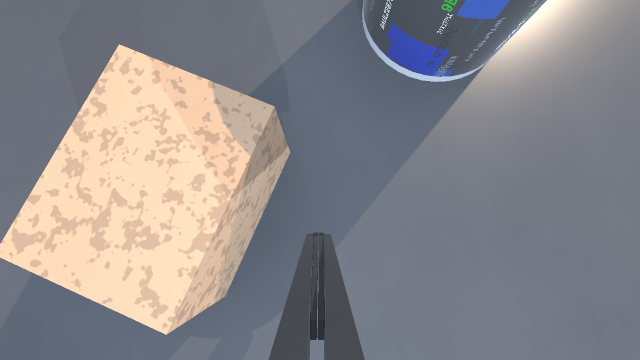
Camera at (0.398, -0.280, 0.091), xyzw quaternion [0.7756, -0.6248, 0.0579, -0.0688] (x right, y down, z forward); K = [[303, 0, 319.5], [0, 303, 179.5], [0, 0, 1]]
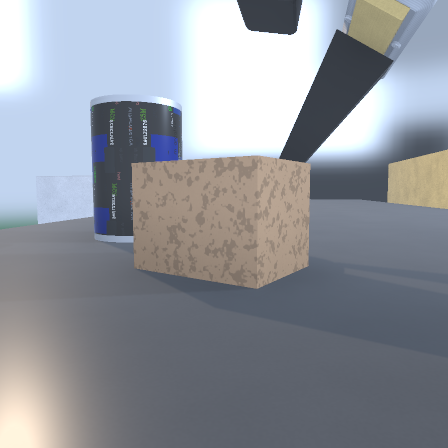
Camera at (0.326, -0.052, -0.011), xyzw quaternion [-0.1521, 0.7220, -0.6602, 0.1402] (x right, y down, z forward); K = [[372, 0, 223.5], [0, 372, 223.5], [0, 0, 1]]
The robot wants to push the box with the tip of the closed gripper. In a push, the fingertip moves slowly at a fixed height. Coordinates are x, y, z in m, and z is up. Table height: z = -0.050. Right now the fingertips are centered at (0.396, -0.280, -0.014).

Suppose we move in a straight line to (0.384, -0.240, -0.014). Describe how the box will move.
It slides, and turns clockwise by about 15° (seen from above).

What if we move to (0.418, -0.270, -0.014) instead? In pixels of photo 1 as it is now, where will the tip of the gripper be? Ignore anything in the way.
(303, 173)

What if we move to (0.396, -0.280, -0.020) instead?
(318, 240)
